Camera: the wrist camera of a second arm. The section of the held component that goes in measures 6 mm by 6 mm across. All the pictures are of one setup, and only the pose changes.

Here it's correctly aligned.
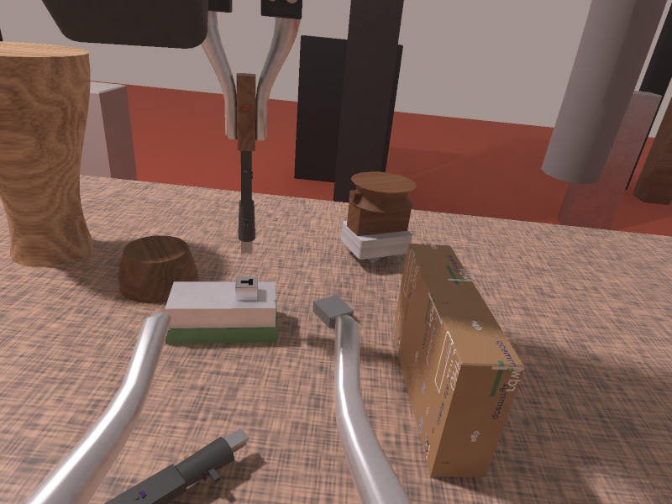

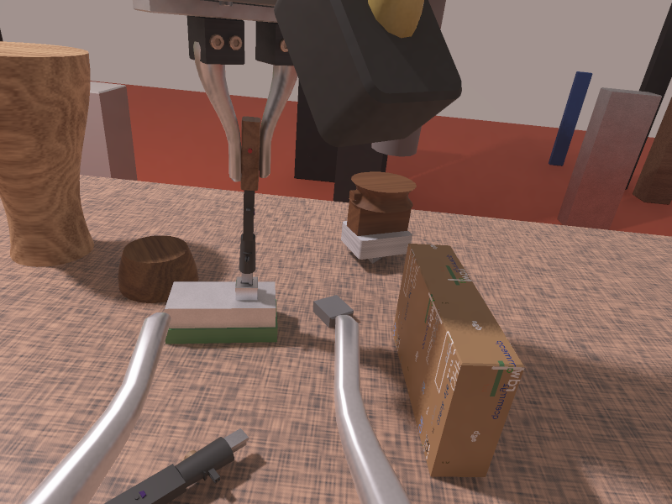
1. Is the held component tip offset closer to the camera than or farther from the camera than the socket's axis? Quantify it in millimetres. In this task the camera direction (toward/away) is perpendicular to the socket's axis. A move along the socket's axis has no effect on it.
closer, 0.2 mm
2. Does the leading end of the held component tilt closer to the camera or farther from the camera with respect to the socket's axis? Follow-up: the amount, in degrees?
farther, 2.1 degrees
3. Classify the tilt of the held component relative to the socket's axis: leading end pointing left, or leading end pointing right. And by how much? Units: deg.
left, 1.4 degrees
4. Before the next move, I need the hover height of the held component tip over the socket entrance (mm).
0.3 mm

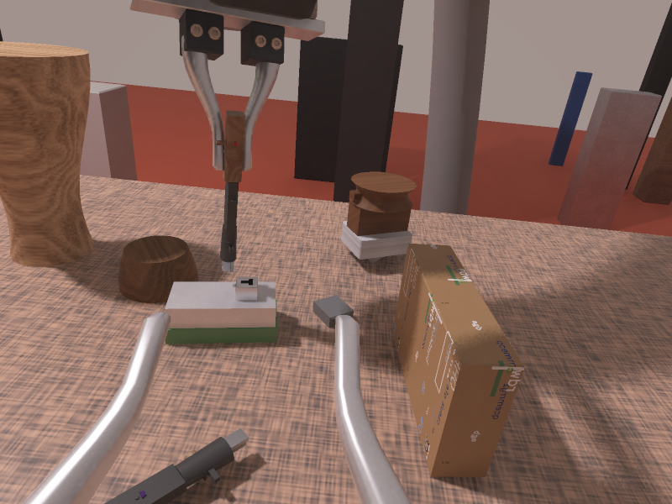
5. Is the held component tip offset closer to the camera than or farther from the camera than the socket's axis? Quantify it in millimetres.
farther, 13.0 mm
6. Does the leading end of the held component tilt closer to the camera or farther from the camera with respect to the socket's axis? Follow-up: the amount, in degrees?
farther, 3.4 degrees
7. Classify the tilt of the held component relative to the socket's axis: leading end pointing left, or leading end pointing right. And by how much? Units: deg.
left, 3.7 degrees
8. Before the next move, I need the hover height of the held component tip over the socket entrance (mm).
0.7 mm

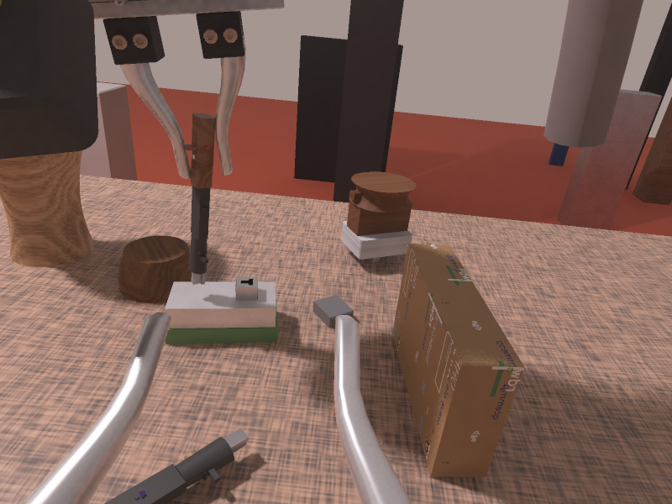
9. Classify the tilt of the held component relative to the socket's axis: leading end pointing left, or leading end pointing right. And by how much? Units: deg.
left, 4.7 degrees
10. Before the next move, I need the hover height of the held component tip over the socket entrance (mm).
0.5 mm

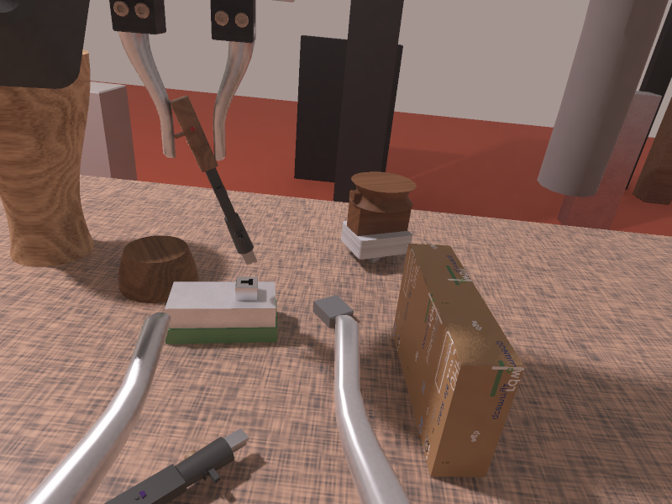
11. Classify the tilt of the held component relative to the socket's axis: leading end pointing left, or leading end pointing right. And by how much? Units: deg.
right, 21.1 degrees
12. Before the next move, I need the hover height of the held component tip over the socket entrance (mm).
12.8 mm
